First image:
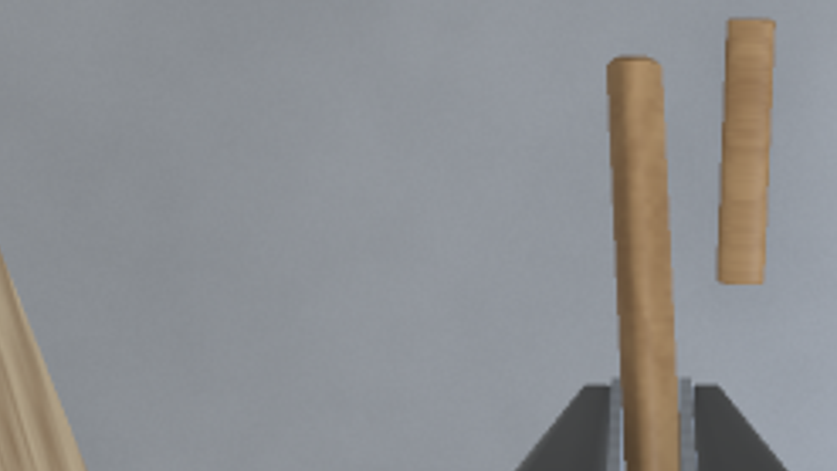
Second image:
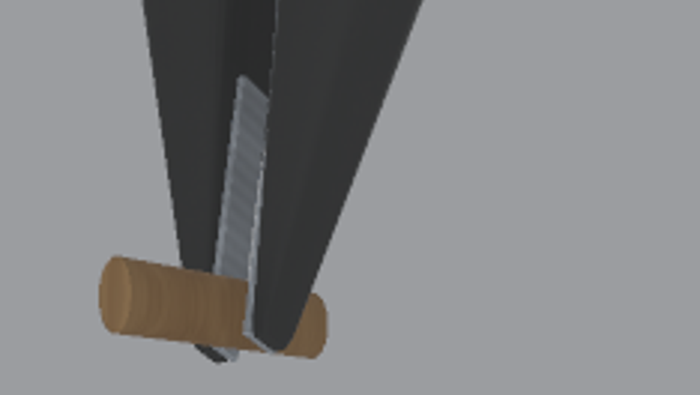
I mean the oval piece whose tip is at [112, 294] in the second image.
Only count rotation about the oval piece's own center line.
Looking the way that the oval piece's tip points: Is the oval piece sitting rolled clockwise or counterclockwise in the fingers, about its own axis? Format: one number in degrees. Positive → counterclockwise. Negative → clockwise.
7

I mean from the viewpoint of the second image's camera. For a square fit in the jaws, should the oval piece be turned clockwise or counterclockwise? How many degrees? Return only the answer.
Counterclockwise, 7°

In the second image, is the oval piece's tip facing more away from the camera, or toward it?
Toward
